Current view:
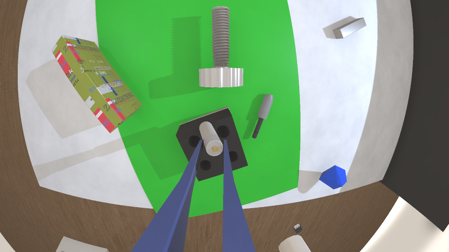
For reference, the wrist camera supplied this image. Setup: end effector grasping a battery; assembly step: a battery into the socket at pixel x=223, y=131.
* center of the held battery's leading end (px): (205, 127)
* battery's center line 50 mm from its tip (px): (214, 148)
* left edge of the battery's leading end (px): (199, 128)
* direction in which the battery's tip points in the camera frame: [-0.25, -0.34, 0.91]

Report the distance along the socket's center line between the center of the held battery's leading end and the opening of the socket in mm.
Unclear at this size: probably 0 to 12 mm. A closer look would settle it.
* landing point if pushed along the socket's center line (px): (205, 127)

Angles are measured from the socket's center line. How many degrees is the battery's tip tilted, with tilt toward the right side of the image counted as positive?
-8°

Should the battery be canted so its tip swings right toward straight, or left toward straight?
Right

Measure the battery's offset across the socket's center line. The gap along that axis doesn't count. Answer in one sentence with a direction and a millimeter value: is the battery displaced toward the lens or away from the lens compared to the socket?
It is displaced 7.5 mm toward the lens.

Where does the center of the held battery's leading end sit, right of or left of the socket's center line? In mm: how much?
left, 17.9 mm
